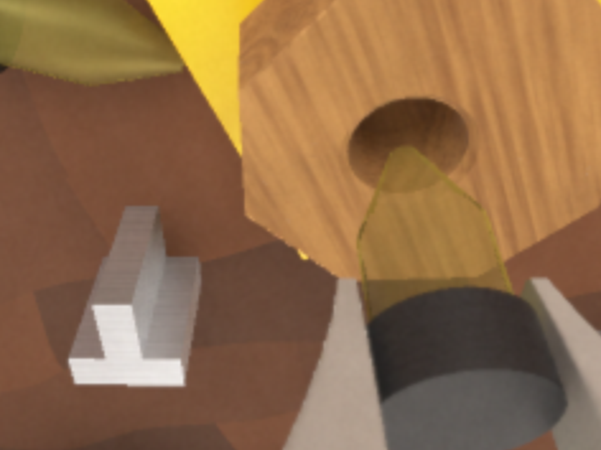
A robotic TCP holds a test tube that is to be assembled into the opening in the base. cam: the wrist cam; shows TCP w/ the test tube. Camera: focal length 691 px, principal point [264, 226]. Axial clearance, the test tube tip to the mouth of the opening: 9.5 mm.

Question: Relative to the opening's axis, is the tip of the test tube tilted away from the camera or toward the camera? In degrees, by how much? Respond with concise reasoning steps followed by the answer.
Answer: If it were straight, the test tube would be seen about 40° from end-on
It's seen about 44° from end-on
Its tail end leans 44 - 40 = 4° away from the camera, so its tip points toward the camera
Final answer: toward, 4 degrees
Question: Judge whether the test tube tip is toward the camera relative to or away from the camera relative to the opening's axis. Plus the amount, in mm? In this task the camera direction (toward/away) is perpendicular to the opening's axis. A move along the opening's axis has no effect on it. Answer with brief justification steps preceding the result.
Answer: Tip at [403, 157], opening at [408, 153]
Gap along the axis ≈ 9.5 mm
Pushed straight in, it lands at [396, 129]
Its miss has a component of 27.1 px toward the camera
Scale that way ≈ 3.58 px/mm
Offset = 27.1 / 3.58 = 7.6 mm
Final answer: toward, 7.6 mm
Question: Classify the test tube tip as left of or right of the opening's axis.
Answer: left
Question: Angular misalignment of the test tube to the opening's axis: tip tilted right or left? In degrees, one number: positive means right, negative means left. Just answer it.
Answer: 1
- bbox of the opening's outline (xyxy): [348, 102, 470, 198]
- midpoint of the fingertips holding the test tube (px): [437, 293]
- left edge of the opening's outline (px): [349, 169]
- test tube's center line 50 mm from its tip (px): [455, 374]
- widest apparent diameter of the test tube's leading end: 30 px
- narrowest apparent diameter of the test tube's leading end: 21 px
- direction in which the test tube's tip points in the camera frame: [-0.03, -0.74, 0.67]
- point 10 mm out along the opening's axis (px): [416, 183]
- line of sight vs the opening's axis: 40 degrees
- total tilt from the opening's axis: 4 degrees
